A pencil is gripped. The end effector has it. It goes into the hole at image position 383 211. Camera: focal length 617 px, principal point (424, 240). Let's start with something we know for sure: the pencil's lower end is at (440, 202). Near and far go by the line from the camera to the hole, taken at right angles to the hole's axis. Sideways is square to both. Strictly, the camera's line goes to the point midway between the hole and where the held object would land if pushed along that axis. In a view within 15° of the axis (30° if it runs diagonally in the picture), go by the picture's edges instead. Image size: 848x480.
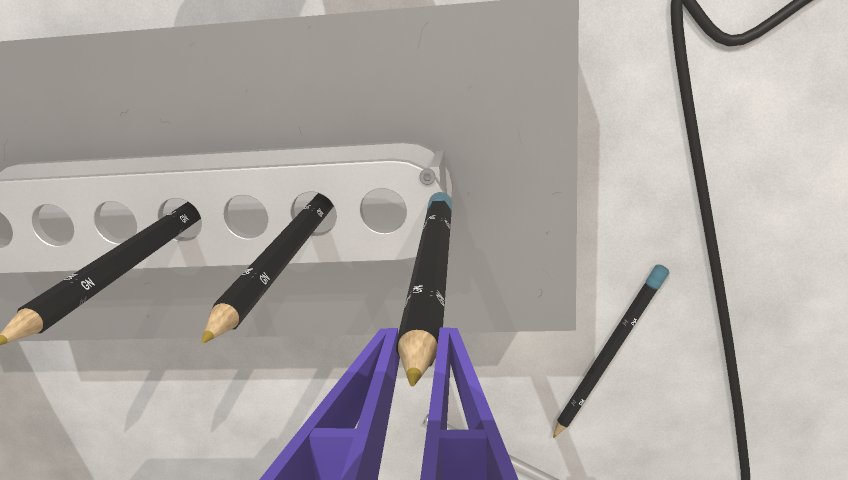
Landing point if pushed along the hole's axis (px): (441, 200)
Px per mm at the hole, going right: 3.1
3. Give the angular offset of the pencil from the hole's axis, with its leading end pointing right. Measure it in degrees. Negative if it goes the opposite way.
-1
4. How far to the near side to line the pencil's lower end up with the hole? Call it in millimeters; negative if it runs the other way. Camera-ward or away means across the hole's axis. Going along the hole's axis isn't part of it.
-11.0
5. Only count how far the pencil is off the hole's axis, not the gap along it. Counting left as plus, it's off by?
-16.2 mm
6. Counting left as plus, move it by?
16.2 mm
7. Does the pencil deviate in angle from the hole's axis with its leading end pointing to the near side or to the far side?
Far side
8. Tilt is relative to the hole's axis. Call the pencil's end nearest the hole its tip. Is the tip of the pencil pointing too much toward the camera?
No
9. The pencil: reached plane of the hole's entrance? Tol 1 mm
No
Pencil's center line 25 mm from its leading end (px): (437, 223)
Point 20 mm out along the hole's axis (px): (372, 231)
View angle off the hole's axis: 20°
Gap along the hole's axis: 3.3 mm
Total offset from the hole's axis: 19.6 mm
